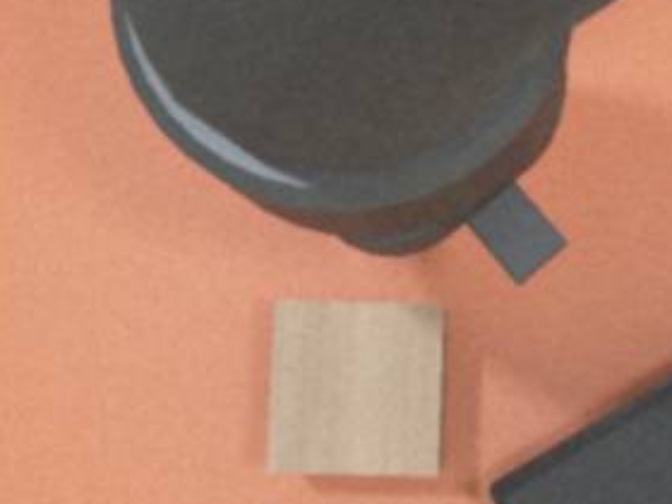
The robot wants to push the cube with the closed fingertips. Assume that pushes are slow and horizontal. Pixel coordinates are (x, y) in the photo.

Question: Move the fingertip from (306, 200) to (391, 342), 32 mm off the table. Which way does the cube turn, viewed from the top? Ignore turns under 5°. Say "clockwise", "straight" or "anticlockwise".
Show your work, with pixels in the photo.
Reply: In the photo, it goes mostly down.
The center of mass is at (364, 386). Projected to the push's height, it's at (360, 387).
The push's line passes right of the center of mass.
Pushing down, right of the center of mass, turns it clockwise.
Answer: clockwise
